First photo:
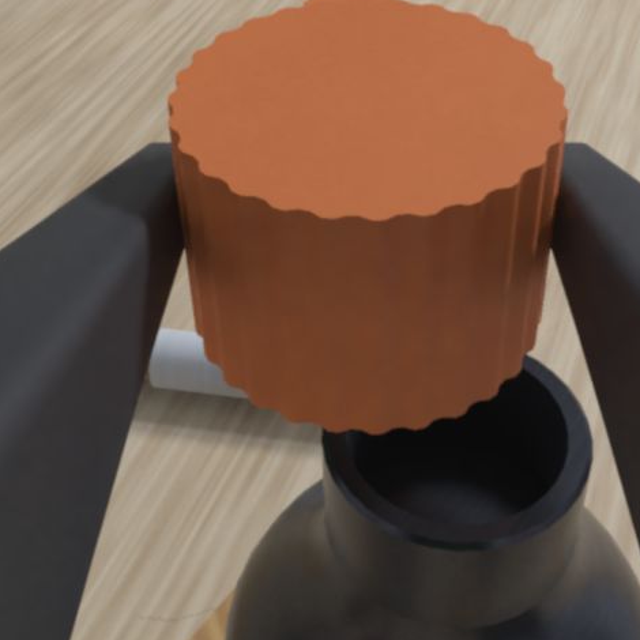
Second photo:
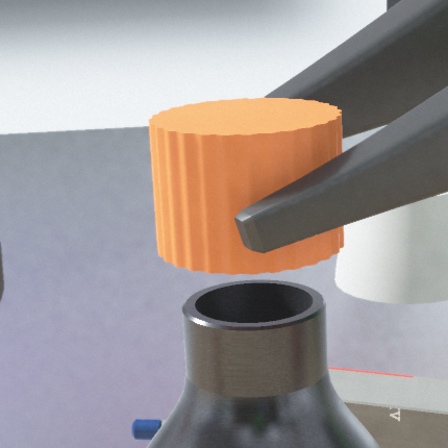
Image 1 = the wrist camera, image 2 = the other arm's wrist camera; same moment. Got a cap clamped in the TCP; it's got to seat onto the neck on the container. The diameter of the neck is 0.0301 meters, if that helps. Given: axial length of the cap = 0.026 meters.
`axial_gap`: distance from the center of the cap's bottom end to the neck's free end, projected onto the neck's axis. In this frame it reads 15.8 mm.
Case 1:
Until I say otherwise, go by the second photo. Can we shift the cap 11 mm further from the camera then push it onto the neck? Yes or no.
Yes. It's already straight, so go ahead.
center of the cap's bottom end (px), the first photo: (367, 297)
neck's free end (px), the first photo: (456, 428)
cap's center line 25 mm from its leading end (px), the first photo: (367, 99)
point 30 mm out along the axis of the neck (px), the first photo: (472, 221)
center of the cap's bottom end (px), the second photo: (251, 244)
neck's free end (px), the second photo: (254, 302)
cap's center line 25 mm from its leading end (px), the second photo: (245, 118)
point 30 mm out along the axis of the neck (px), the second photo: (248, 161)
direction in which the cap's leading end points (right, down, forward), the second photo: [0.04, 0.95, 0.30]
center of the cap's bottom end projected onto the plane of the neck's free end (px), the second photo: (254, 320)
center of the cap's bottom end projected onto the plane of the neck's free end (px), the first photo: (367, 397)
